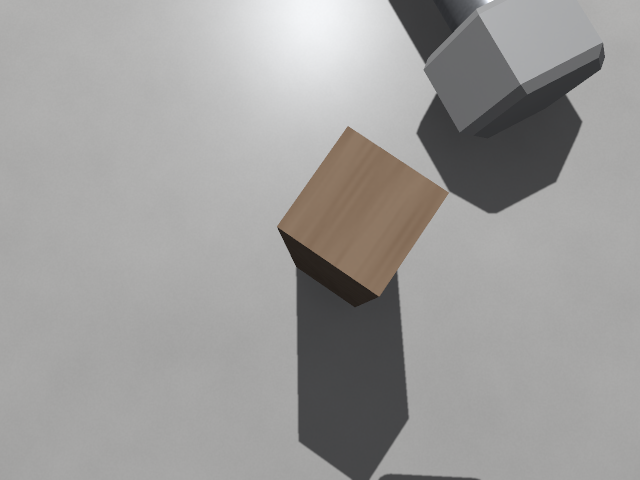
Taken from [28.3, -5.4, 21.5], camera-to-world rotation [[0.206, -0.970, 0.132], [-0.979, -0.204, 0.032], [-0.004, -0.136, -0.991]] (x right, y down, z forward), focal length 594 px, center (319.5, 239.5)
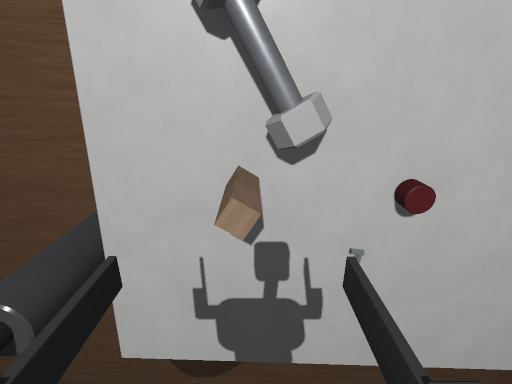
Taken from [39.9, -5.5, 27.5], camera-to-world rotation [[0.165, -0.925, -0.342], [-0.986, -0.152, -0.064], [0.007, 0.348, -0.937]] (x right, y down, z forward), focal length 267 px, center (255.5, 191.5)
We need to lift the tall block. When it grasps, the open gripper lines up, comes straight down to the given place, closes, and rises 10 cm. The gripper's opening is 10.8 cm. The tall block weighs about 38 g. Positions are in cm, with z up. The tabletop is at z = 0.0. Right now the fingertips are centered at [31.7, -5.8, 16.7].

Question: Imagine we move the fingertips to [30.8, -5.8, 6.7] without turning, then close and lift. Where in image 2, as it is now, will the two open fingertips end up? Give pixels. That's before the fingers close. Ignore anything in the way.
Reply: [175, 206] and [303, 206]

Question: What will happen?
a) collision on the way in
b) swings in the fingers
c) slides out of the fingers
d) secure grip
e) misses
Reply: d

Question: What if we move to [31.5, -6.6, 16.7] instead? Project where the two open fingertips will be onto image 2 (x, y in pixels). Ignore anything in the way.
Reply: [136, 276] and [357, 276]

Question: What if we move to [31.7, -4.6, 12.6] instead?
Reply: [133, 227] and [305, 227]
